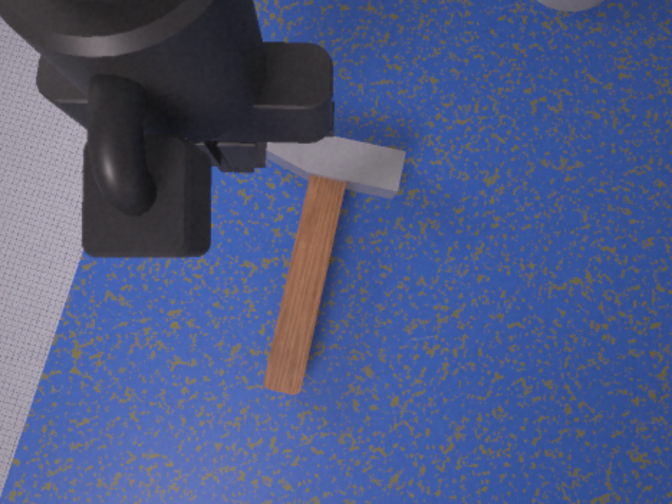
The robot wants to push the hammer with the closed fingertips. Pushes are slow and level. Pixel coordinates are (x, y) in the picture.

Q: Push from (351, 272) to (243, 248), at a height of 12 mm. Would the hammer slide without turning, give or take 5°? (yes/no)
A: no
